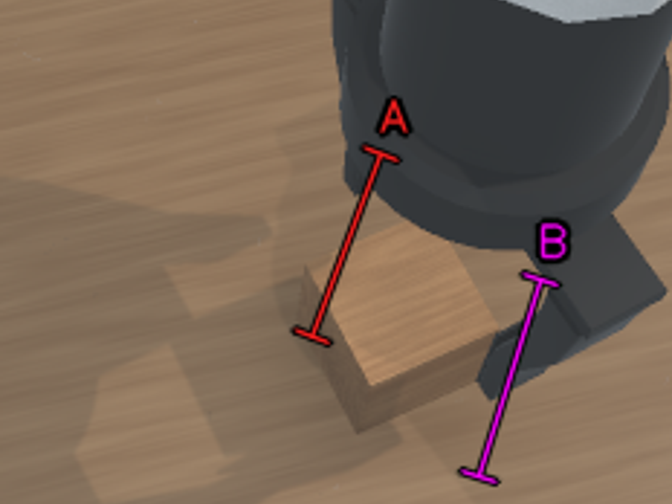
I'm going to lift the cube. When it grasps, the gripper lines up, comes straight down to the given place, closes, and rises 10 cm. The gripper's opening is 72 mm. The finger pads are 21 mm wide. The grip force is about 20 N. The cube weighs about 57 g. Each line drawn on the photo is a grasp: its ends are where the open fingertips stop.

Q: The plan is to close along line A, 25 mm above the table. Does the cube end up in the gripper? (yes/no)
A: no
